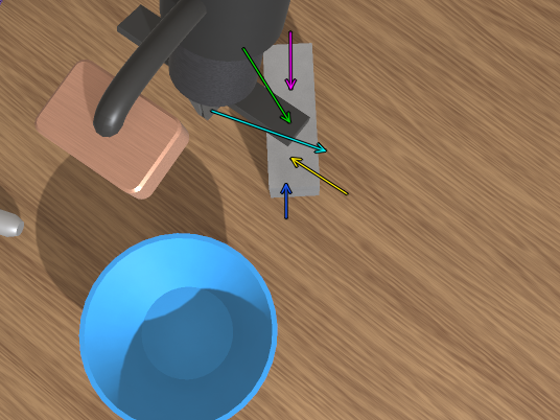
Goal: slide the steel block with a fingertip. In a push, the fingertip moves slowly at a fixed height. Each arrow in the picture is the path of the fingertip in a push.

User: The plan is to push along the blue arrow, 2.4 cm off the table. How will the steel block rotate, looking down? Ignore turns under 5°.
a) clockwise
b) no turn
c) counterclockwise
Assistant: b
